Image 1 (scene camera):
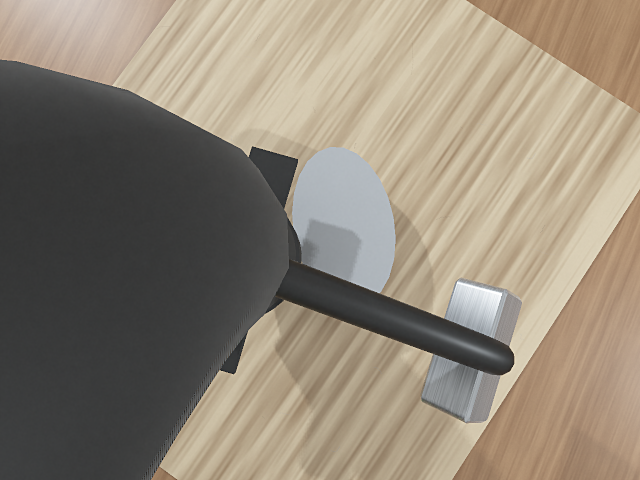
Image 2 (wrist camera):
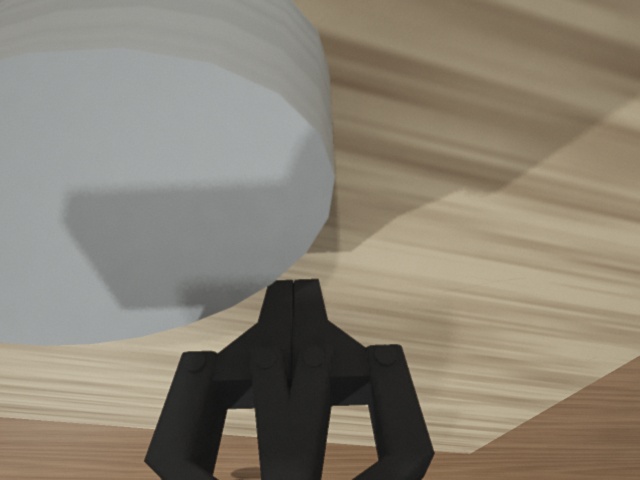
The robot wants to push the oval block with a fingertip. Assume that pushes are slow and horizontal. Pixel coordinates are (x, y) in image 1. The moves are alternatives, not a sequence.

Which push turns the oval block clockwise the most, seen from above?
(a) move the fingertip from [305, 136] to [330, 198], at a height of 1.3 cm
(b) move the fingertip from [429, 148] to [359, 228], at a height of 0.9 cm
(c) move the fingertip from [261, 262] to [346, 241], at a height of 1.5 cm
(b)

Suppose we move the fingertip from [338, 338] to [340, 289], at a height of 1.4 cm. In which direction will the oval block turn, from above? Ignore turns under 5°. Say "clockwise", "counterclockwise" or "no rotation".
no rotation
